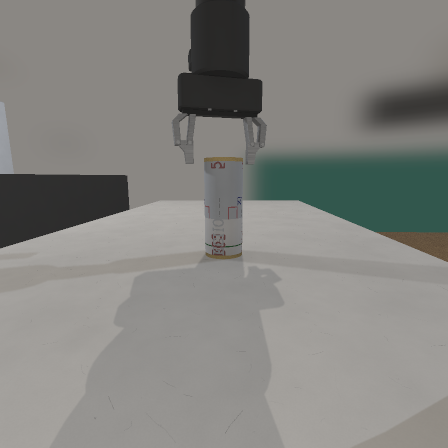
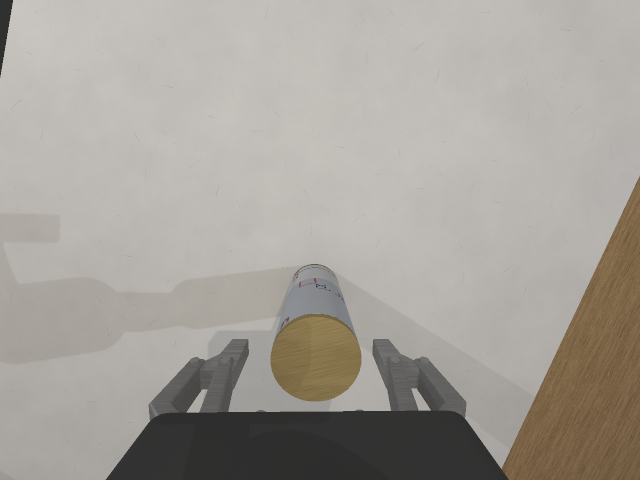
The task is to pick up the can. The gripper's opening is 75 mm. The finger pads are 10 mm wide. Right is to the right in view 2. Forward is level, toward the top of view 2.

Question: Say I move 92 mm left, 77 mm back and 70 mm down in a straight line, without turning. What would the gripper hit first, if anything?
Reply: The can
